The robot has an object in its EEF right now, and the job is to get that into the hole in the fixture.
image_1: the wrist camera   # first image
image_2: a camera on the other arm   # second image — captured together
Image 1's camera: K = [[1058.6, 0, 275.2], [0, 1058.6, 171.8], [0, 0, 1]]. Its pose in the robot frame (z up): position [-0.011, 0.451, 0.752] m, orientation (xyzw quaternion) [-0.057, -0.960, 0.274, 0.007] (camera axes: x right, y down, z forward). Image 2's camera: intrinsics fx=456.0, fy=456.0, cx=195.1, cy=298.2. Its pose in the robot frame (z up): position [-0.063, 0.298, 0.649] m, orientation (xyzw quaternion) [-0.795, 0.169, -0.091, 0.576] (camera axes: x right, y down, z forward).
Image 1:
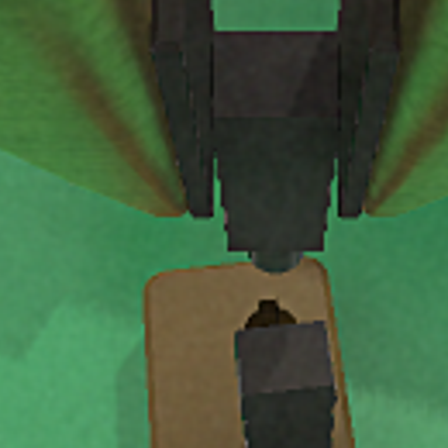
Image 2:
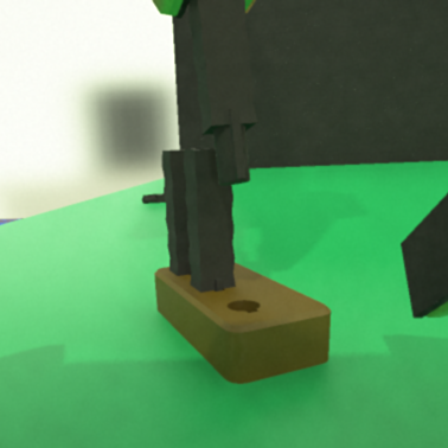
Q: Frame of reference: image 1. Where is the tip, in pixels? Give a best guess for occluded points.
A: (275, 245)

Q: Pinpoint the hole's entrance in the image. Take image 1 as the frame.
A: (271, 332)

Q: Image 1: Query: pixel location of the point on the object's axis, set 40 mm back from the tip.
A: (275, 114)

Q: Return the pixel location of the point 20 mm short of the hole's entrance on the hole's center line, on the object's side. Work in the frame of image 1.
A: (268, 269)

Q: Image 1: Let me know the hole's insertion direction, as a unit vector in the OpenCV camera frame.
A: [0.02, 0.53, 0.85]

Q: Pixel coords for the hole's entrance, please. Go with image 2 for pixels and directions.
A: (243, 305)

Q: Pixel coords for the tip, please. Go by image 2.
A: (234, 182)

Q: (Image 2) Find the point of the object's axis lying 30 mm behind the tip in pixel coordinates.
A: (219, 41)

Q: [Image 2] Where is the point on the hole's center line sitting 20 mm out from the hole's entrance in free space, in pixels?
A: (242, 223)

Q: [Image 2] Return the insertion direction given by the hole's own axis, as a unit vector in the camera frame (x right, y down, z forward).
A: [0.05, 0.95, 0.32]

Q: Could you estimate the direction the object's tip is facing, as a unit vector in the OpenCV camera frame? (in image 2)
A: [0.12, 0.98, 0.13]

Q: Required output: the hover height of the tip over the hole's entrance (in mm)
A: 29 mm

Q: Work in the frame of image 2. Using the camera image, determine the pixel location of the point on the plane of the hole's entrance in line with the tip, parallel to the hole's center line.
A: (237, 304)

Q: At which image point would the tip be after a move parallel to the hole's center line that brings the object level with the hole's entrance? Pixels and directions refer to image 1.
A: (279, 341)

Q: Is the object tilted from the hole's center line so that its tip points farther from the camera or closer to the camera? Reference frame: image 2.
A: closer

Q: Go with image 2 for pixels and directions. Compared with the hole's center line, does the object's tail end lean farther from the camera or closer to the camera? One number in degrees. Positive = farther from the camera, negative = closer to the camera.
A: 11

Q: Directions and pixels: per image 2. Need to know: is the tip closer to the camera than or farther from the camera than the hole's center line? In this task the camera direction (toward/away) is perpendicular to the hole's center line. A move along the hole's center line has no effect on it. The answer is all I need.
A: farther

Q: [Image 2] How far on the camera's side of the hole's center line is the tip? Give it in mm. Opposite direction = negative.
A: -1

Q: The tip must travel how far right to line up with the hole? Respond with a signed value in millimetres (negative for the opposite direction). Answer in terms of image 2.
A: 1

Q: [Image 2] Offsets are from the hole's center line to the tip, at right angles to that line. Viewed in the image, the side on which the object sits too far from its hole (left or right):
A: Left

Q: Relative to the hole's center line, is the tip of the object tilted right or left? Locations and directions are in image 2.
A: right

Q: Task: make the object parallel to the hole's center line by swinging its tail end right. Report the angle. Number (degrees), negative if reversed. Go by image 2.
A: 5
